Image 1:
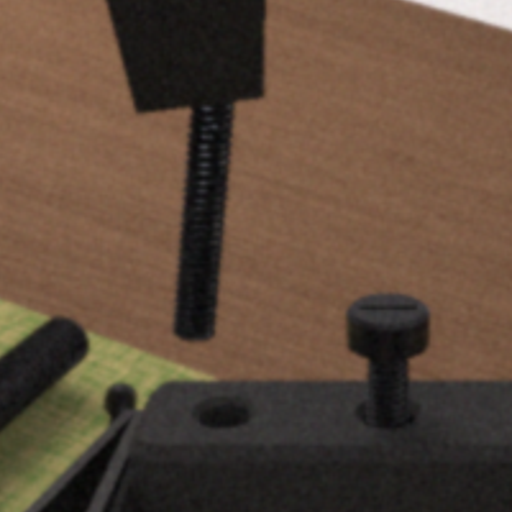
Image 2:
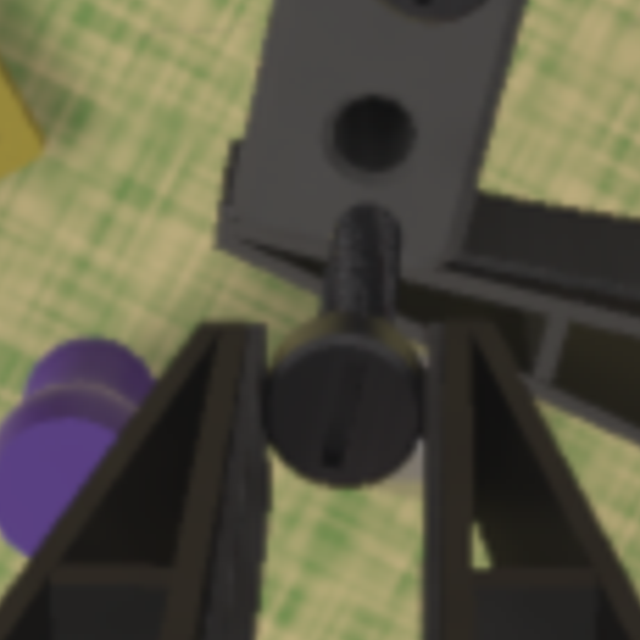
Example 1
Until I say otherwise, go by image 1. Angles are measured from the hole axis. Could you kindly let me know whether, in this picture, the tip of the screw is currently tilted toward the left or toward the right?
The tip is tilted toward the left.
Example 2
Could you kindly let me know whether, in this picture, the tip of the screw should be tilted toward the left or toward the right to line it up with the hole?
The tip should be tilted toward the right.
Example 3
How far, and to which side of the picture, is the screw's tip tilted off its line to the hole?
8° to the left
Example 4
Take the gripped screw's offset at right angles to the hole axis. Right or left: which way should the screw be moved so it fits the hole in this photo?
right
